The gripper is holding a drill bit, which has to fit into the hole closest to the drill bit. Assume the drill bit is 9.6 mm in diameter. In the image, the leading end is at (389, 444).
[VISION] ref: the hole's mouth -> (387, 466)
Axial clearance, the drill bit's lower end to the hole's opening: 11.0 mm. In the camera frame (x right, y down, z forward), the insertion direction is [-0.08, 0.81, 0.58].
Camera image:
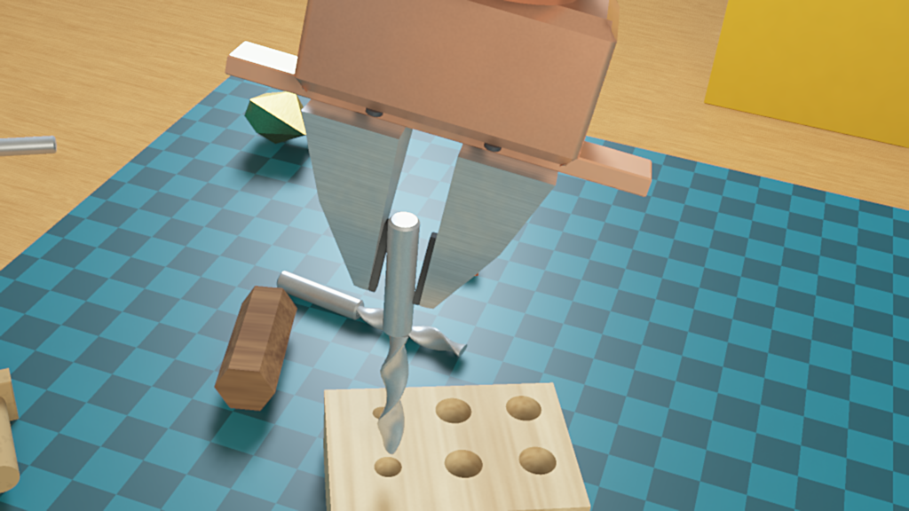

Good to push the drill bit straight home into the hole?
Yes. It's lined up and straight, so slide it straight in.

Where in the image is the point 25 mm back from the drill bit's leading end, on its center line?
(393, 392)

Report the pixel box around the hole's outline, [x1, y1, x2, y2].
[374, 456, 401, 477]

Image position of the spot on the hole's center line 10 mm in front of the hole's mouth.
(389, 447)

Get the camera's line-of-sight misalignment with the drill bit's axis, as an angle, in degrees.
44

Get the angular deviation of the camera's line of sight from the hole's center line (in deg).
43

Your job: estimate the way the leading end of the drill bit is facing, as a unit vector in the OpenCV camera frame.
[-0.08, 0.81, 0.58]

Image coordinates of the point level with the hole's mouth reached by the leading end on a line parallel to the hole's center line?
(388, 466)

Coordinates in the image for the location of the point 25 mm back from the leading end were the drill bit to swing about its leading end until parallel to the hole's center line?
(393, 392)

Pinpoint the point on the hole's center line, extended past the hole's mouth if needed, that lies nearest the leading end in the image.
(389, 445)
